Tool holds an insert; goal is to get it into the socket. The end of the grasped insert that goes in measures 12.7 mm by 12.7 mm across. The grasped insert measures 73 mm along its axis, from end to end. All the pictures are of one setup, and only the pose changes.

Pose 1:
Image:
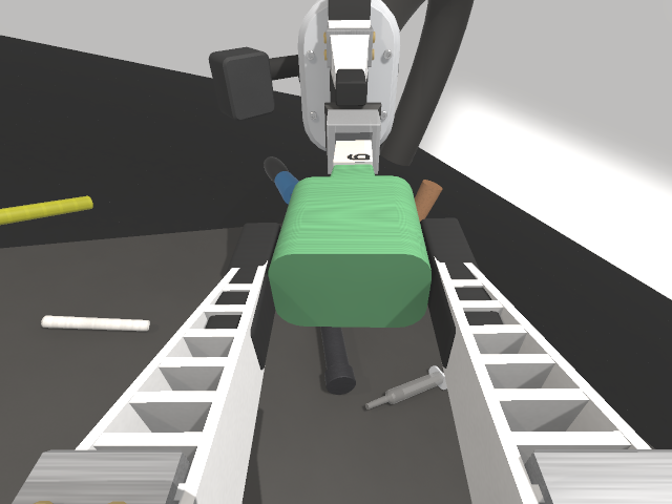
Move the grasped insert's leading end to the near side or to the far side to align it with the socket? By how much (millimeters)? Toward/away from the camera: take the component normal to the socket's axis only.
1.6 mm to the far side

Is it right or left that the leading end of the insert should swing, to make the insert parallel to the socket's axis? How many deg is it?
2° left

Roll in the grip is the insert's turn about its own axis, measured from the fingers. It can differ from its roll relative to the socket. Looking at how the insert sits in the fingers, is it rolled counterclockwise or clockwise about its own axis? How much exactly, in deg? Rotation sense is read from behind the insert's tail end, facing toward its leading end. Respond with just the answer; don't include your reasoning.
0°

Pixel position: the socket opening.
(353, 150)

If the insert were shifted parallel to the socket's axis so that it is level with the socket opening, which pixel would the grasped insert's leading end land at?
(353, 146)

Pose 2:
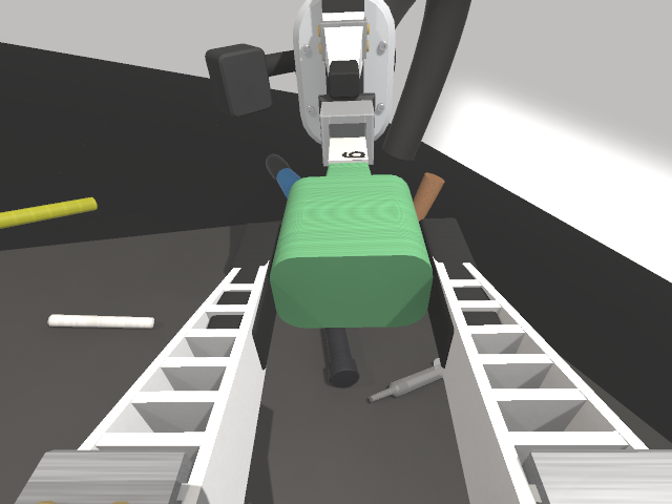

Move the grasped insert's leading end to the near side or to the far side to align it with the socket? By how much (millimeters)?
0.0 mm

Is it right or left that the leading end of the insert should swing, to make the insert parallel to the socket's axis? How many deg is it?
0°

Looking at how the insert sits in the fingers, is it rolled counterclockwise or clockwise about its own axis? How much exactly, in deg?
0°

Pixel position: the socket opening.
(347, 141)

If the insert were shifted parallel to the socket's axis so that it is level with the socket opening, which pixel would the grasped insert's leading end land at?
(347, 141)

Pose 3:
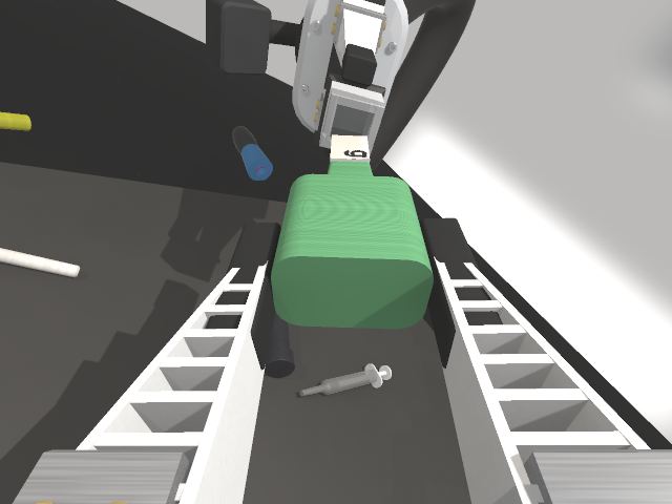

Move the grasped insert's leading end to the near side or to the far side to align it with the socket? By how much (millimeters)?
5.1 mm to the near side

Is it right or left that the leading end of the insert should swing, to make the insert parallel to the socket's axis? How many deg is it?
0°

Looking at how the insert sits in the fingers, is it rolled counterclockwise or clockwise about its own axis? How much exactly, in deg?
4° clockwise

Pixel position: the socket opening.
(351, 127)

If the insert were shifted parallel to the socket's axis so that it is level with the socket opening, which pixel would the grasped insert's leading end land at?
(348, 140)

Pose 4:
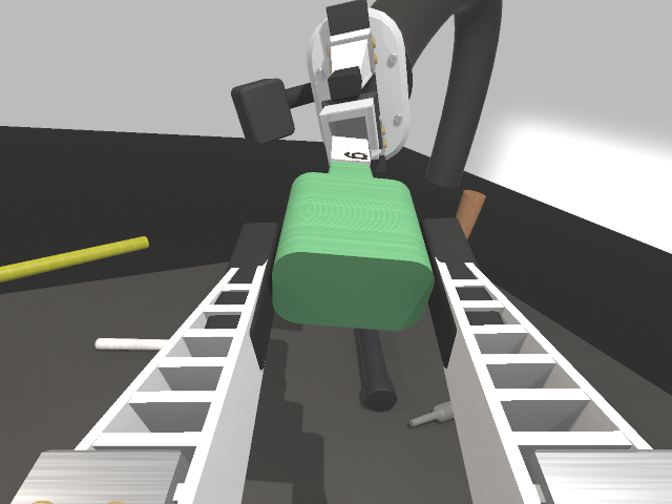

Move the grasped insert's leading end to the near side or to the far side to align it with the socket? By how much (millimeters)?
2.3 mm to the near side

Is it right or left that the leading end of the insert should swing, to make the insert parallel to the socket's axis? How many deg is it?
6° right

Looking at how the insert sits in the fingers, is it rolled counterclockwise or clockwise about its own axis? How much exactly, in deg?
8° clockwise

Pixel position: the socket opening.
(349, 137)

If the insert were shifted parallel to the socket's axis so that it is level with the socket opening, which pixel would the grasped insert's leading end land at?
(350, 144)

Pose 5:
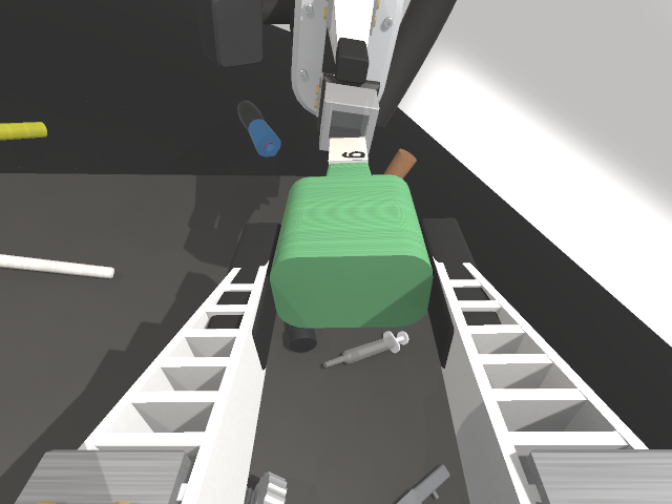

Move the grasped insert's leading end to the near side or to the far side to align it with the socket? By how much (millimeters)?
1.7 mm to the near side

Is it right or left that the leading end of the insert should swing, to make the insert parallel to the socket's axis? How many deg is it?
0°

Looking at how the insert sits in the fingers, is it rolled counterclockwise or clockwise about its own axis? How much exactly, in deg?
0°

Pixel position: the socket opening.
(347, 130)

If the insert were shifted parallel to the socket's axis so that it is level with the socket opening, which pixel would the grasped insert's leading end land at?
(347, 134)

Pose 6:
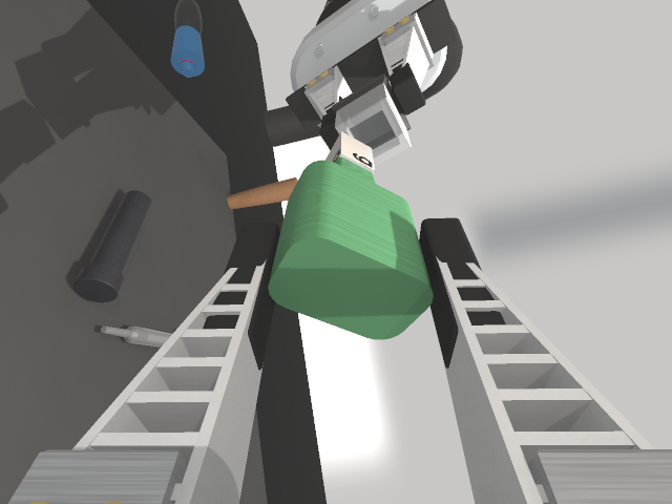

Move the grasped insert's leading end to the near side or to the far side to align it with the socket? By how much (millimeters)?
4.8 mm to the near side

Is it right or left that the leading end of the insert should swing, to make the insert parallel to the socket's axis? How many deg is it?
2° right

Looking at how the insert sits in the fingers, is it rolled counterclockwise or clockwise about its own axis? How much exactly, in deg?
31° clockwise

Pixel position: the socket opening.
(373, 137)

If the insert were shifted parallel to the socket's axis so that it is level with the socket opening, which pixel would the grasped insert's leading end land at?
(348, 151)

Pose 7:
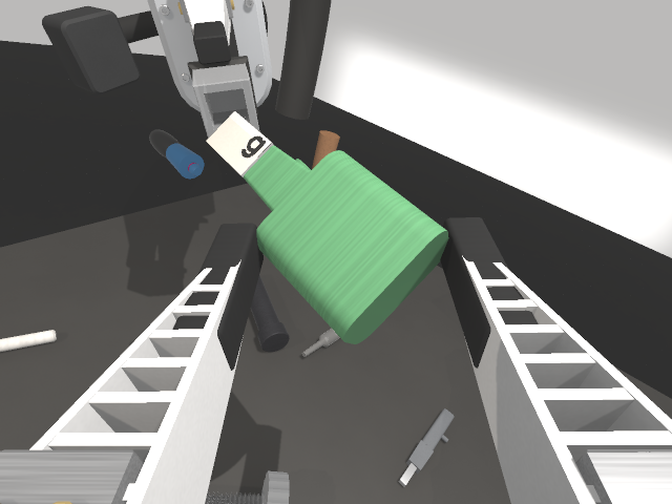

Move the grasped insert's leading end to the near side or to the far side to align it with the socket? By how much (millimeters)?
4.4 mm to the far side

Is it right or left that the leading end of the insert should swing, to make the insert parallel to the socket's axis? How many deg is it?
27° right

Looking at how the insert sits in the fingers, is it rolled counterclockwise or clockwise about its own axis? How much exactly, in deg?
20° counterclockwise

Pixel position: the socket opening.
(228, 110)

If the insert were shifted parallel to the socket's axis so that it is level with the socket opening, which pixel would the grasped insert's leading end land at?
(225, 98)

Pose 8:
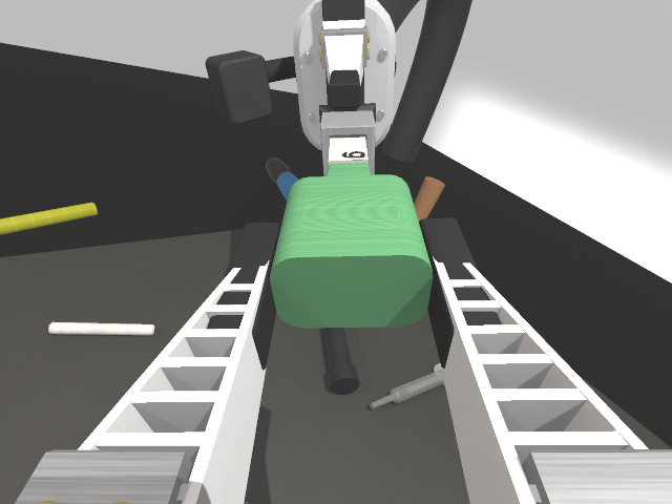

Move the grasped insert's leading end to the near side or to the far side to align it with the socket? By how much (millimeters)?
3.3 mm to the far side

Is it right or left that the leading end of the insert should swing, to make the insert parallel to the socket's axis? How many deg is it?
0°

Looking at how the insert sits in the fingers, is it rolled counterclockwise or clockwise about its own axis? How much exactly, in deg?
0°

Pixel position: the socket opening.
(348, 152)

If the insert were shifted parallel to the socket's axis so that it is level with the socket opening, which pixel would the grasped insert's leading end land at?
(347, 144)
